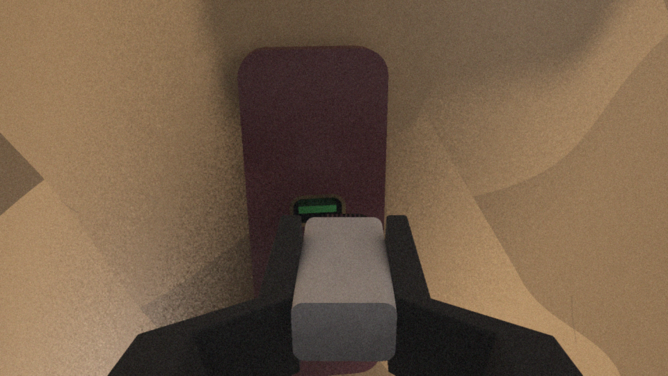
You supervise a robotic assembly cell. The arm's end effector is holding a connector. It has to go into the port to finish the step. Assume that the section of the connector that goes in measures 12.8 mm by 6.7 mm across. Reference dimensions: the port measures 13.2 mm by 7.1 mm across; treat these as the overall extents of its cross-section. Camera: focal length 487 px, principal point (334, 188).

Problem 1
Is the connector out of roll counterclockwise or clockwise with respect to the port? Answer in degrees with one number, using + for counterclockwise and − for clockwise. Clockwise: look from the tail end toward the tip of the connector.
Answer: 0
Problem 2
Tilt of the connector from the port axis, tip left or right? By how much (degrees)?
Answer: right, 7°
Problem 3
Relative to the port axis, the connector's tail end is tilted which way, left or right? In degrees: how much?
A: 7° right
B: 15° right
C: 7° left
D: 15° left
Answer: C
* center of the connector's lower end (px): (343, 225)
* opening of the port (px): (317, 210)
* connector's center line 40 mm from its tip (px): (343, 324)
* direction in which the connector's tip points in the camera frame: [0.02, -0.35, 0.94]
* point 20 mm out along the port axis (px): (325, 244)
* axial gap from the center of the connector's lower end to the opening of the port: 11.3 mm
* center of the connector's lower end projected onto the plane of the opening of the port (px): (338, 208)
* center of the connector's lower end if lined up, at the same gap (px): (321, 228)
